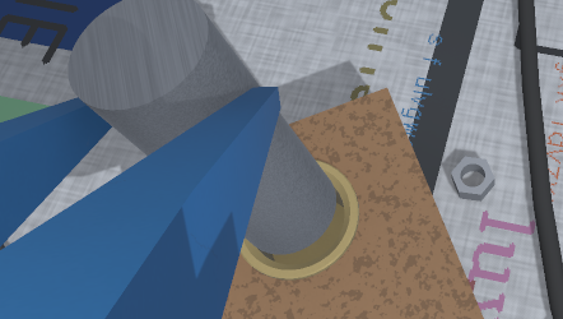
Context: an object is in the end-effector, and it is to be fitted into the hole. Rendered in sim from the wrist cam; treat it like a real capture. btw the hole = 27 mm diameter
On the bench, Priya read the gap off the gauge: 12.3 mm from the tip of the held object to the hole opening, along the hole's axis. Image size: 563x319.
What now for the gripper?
Swing the object's back end 7° right and 4° toward the bottom of the picture, pivoting on its tip. Move the object 2 mm left and 2 mm toward the top of the picture. Then guide it straight in.
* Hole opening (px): (295, 215)
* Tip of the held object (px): (289, 208)
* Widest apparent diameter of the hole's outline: 99 px
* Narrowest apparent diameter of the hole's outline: 87 px
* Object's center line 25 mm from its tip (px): (250, 166)
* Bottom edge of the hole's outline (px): (289, 262)
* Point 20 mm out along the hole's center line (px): (276, 191)
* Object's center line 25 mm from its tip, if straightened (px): (261, 173)
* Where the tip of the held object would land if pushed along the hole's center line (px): (300, 222)
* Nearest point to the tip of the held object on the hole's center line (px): (284, 201)
